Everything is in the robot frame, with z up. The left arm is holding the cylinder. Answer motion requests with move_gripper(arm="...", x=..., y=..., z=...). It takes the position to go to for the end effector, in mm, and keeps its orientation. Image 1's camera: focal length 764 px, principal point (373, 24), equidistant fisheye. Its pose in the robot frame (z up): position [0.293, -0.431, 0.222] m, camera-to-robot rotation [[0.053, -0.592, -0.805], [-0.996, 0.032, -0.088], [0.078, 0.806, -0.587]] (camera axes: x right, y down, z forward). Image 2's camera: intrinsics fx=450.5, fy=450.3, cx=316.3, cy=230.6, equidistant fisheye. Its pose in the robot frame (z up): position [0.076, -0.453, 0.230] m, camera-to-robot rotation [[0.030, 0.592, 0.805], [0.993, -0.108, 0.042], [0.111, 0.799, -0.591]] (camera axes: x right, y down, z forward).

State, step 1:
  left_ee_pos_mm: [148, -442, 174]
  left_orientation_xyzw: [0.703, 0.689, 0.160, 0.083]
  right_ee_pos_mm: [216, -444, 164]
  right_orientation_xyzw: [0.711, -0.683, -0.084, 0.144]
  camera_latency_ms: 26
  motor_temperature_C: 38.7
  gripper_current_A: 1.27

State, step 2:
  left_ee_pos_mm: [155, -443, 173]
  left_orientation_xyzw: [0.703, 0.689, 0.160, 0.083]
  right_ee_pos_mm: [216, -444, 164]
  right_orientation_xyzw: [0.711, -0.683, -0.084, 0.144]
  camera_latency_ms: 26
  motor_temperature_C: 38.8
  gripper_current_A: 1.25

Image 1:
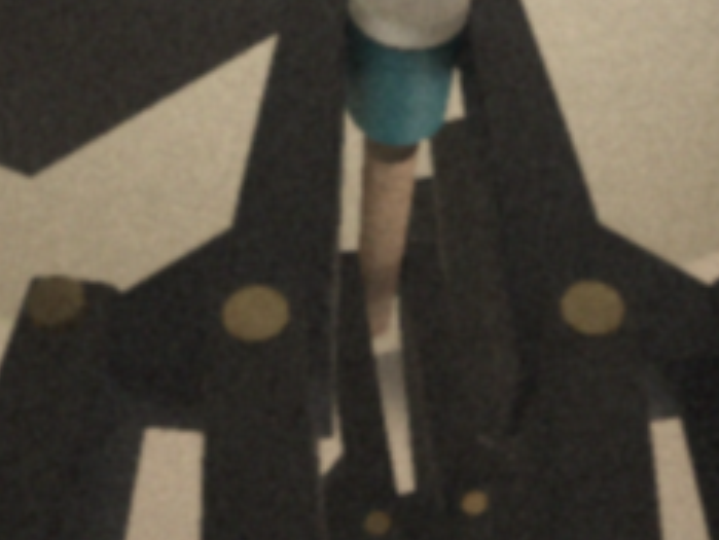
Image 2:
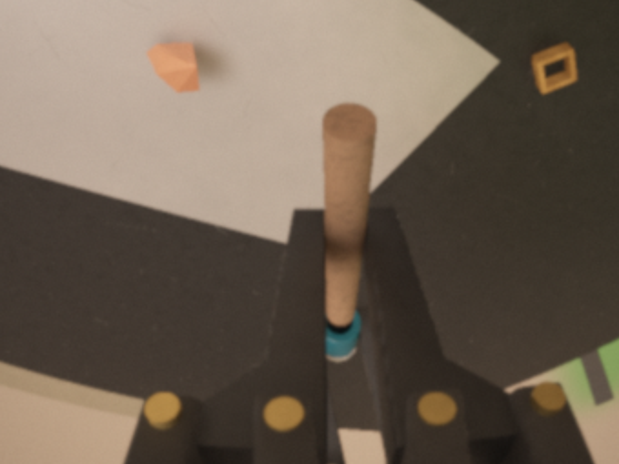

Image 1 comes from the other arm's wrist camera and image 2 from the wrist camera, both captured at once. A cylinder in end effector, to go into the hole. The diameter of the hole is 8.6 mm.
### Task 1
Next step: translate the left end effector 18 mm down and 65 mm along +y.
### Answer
move_gripper(arm="left", x=155, y=-378, z=155)
